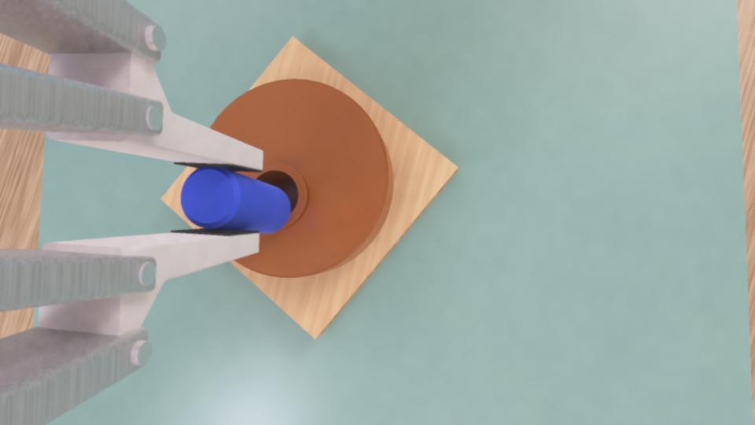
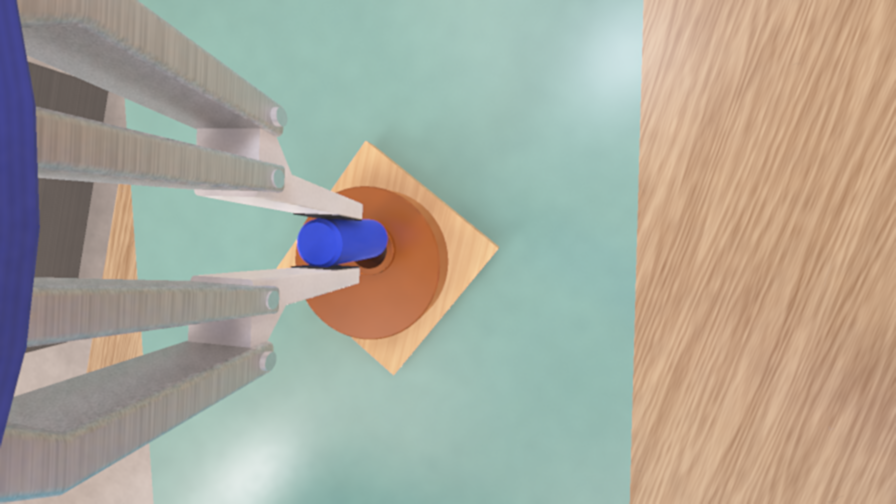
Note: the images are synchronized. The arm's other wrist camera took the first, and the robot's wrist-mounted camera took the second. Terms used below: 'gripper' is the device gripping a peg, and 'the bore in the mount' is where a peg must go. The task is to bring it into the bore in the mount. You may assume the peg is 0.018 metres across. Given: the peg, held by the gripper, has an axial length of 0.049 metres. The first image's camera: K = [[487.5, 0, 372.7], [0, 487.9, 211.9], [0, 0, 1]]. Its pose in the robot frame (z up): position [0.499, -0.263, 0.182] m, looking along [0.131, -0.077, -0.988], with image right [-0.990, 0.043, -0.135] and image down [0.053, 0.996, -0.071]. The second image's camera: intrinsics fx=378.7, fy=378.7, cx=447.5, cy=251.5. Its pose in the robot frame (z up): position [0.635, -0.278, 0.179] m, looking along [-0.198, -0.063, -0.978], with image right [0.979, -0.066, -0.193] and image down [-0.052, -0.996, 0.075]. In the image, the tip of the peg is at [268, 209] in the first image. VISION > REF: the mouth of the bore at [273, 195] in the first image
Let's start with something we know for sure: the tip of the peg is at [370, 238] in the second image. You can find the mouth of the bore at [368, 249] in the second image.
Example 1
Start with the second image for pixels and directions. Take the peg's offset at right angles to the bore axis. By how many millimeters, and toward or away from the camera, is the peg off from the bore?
2.3 mm toward the camera.

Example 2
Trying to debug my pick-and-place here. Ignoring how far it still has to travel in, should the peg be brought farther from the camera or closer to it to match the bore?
Farther

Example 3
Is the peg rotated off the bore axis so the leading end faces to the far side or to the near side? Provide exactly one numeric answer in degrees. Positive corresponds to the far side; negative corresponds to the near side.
0
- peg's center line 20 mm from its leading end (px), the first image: [248, 205]
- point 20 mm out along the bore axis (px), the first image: [253, 189]
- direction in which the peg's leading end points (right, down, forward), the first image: [0.13, 0.07, 0.99]
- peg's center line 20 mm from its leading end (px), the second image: [352, 240]
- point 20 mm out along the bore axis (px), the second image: [349, 252]
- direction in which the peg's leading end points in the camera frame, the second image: [0.19, -0.07, 0.98]
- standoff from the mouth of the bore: 0.3 mm
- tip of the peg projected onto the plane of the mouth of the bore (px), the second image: [371, 238]
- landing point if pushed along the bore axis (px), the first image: [269, 209]

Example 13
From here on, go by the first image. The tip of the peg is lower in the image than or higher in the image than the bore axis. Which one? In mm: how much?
5.6 mm lower
